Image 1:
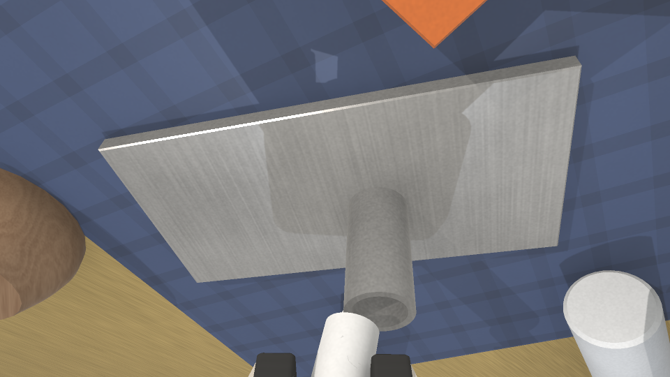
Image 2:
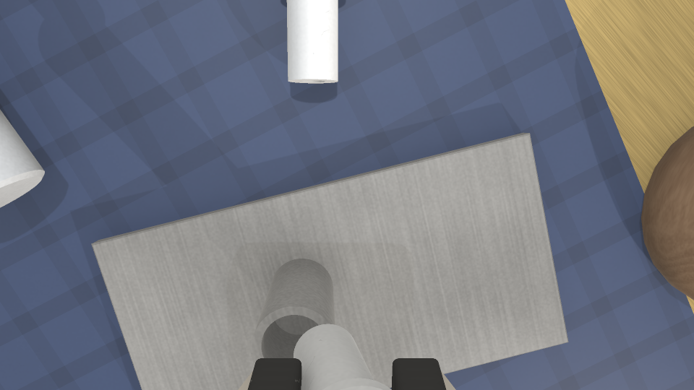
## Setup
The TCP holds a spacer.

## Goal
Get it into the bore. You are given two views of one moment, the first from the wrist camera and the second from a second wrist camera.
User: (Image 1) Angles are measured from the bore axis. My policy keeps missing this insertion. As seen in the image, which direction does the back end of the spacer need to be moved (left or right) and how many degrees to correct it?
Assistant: Right, 9 degrees

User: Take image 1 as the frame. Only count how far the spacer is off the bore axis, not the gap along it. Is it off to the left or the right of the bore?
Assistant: left
